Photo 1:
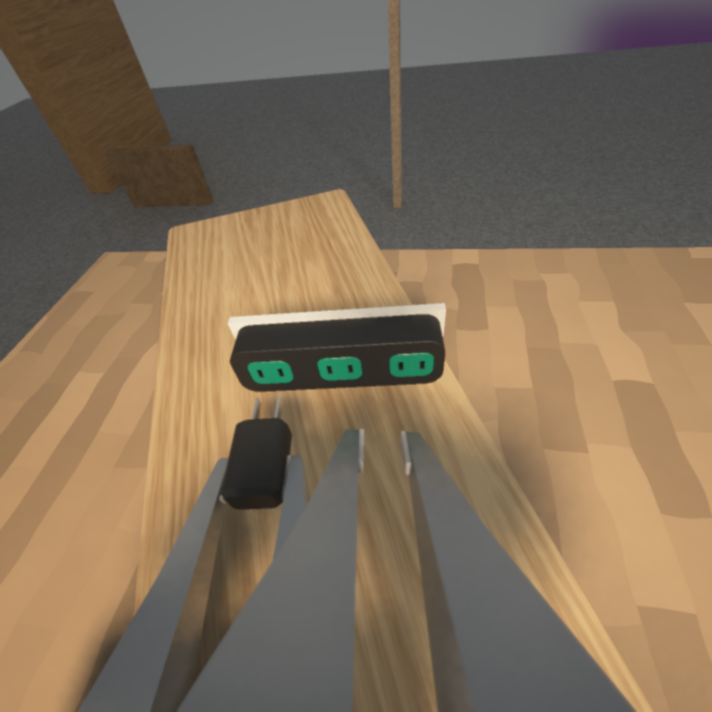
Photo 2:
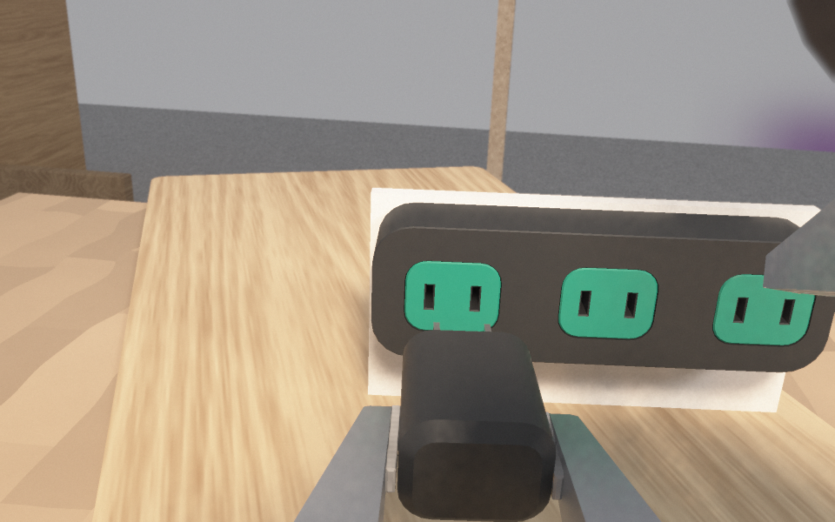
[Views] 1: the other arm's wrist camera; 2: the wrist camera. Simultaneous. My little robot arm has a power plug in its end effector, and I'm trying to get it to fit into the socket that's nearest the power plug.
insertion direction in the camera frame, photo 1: [0.01, -0.75, 0.66]

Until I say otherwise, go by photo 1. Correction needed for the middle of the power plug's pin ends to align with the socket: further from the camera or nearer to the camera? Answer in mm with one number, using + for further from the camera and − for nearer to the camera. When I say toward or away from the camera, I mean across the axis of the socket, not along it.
-1

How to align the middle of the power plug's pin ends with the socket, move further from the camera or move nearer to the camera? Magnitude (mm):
1 mm nearer
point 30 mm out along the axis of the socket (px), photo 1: (262, 414)
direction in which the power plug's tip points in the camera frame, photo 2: [0.00, -0.36, 0.93]
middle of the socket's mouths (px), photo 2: (452, 297)
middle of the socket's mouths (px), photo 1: (270, 373)
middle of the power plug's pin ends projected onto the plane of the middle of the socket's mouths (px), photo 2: (459, 303)
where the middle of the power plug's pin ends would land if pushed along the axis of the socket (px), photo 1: (274, 374)
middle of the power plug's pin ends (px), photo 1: (269, 399)
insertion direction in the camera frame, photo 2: [0.02, -0.36, 0.93]

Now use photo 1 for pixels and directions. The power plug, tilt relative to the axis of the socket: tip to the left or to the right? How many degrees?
1° left

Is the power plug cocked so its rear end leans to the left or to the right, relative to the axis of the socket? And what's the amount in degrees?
1° right
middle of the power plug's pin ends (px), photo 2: (461, 333)
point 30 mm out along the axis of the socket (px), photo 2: (454, 348)
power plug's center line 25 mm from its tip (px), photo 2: (466, 383)
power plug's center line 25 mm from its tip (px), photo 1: (263, 437)

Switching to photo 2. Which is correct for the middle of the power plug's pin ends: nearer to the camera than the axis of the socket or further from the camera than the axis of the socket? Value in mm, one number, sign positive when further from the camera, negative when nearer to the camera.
+2

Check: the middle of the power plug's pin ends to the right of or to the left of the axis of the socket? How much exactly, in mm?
2 mm right

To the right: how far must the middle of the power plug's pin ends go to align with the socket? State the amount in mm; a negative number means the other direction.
-2
